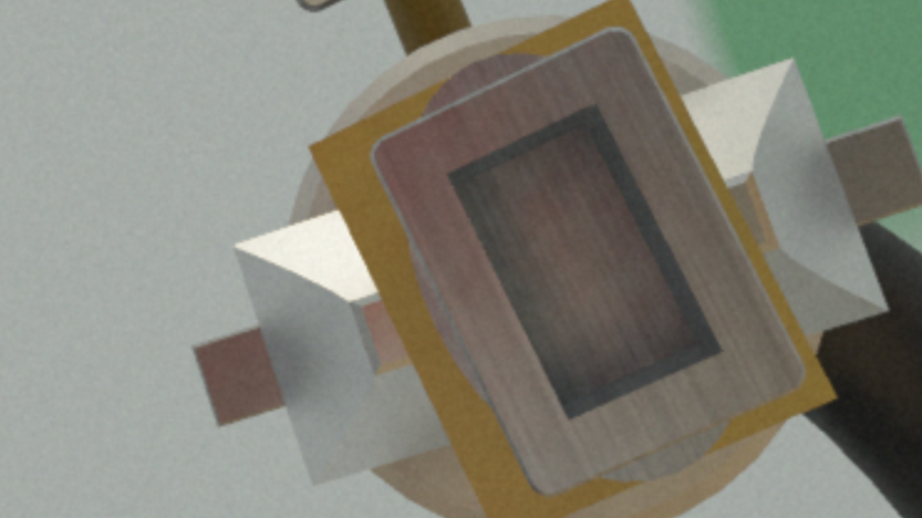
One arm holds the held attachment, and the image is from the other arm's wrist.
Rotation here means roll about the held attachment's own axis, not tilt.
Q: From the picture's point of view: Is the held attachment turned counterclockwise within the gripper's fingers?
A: yes

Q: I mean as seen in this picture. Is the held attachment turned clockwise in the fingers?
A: no

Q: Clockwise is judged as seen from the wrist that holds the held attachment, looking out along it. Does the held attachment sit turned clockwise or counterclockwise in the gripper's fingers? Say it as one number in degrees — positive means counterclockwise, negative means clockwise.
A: -7
